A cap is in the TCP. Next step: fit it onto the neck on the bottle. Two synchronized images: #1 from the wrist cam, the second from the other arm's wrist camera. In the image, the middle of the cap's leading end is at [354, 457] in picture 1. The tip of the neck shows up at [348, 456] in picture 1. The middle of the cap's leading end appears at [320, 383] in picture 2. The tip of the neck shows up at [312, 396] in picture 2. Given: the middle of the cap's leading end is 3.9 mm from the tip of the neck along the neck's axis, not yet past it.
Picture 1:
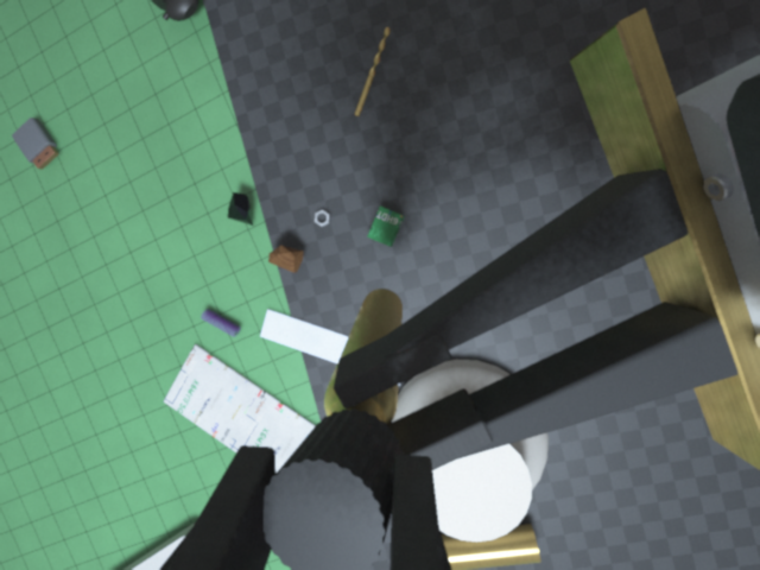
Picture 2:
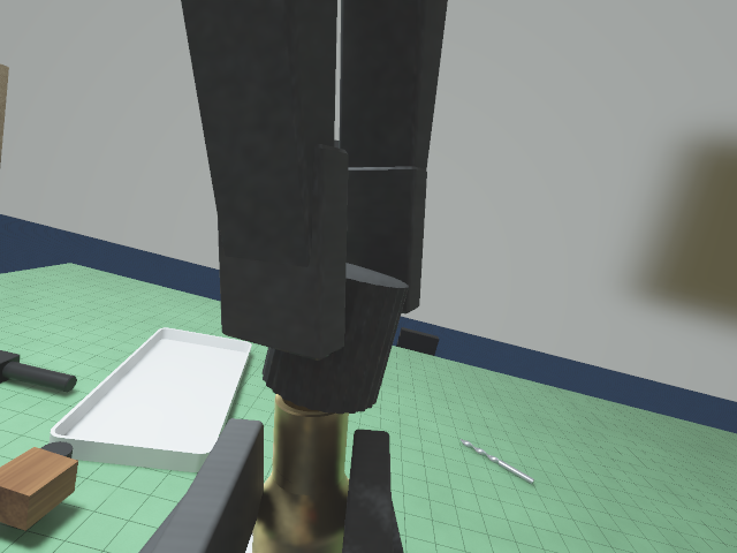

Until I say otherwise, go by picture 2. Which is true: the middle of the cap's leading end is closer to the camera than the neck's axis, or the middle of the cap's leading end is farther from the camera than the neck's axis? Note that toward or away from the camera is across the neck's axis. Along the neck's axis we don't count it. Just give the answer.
Closer
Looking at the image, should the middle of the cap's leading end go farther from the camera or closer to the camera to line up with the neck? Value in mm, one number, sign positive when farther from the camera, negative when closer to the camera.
3.0
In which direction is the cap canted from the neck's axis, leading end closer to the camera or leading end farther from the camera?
Closer
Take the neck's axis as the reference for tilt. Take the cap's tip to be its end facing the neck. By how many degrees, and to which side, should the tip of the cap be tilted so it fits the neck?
11° to the right
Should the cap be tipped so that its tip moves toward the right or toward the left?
Its tip should move toward the right.
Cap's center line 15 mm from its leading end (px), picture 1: [329, 504]
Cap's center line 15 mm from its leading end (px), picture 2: [343, 296]
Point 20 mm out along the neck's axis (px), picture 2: [319, 283]
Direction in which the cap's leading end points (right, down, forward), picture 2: [-0.26, 0.96, 0.12]
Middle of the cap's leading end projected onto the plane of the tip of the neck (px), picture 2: [319, 404]
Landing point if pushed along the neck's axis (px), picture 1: [356, 445]
